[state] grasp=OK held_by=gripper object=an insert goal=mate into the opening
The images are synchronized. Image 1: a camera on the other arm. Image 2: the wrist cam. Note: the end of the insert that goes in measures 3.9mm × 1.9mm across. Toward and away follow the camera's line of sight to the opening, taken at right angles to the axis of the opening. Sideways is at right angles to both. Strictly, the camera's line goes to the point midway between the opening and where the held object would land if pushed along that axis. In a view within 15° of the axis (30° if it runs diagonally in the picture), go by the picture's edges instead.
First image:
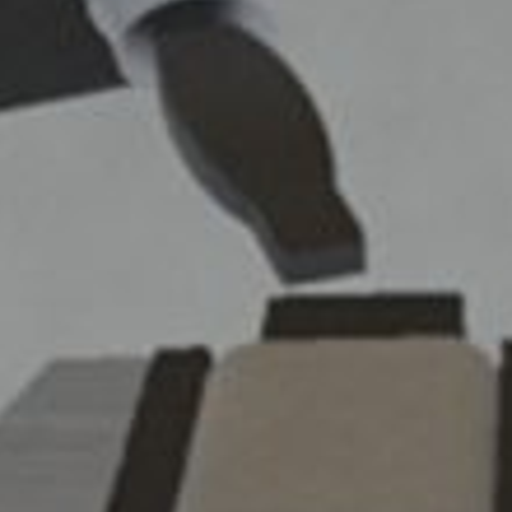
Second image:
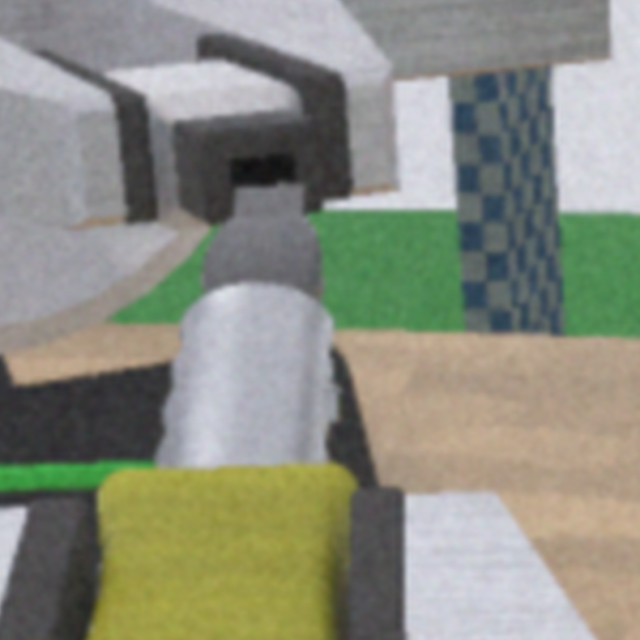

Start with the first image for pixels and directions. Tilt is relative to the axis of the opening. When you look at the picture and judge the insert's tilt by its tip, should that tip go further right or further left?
The tip should go further left.
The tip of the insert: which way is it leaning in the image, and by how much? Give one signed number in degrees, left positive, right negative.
-21°
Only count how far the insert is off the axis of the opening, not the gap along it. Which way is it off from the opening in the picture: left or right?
Left
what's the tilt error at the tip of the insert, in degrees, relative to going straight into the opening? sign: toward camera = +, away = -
-5°
